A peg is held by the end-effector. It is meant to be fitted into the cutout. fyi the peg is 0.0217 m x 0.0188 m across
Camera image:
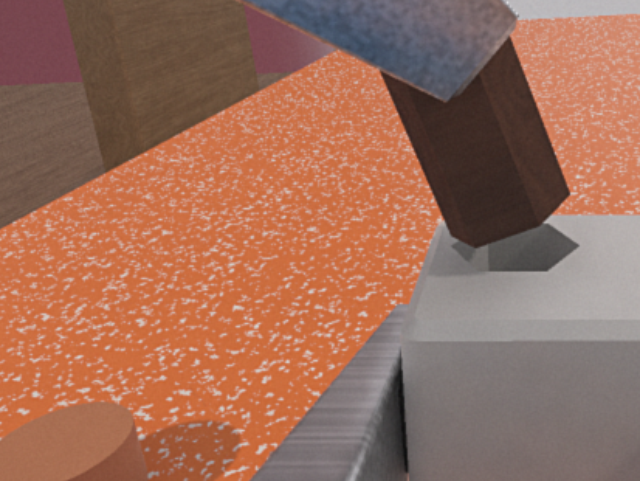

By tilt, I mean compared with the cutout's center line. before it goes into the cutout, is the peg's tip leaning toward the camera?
yes

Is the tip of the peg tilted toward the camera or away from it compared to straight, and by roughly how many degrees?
Toward the camera, 2.4°

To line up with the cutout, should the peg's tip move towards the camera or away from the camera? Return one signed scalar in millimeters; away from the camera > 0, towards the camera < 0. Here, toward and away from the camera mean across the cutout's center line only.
+3

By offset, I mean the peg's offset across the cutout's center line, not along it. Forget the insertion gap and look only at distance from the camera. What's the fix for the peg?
Move it away from the camera.

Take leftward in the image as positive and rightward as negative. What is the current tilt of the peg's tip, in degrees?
-20.1°

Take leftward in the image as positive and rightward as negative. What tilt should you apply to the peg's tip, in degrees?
20.1°

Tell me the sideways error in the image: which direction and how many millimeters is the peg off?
Left, 1 mm

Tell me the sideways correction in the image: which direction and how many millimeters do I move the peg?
Right, 1 mm

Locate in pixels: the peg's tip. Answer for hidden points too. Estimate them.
[510, 215]

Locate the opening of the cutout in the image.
[515, 245]

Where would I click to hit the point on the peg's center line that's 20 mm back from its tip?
[466, 107]

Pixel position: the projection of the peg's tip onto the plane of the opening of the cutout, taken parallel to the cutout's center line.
[511, 253]
